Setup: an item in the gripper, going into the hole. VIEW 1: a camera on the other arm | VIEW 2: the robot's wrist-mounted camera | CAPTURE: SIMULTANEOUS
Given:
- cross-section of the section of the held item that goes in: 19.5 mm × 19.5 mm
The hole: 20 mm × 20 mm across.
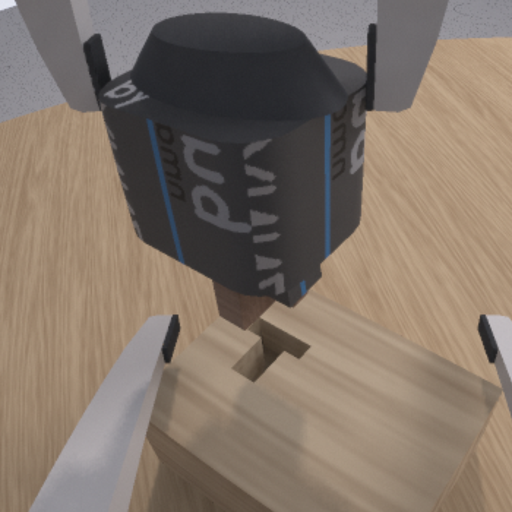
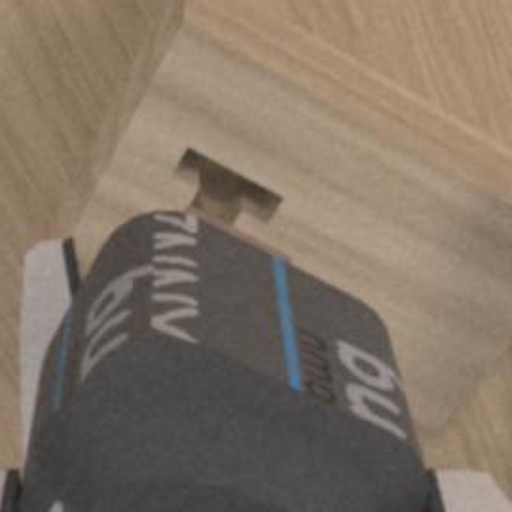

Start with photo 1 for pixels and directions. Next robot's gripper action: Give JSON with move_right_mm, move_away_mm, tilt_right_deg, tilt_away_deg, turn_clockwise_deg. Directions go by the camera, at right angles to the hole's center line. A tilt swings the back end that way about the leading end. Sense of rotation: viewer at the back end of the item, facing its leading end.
{"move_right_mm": 0.0, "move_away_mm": 0.0, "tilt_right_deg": -1, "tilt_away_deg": 0, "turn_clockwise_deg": 0}
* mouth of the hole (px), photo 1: (264, 352)
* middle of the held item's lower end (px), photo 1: (256, 302)
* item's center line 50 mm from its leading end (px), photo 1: (235, 136)
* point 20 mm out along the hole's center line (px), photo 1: (257, 307)
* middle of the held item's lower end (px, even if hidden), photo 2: (211, 275)
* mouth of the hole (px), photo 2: (209, 218)
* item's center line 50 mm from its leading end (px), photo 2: (218, 445)
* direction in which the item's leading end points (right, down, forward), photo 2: [-0.01, -0.63, 0.78]
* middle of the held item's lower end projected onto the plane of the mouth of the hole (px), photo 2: (209, 218)
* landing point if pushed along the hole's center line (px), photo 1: (264, 353)
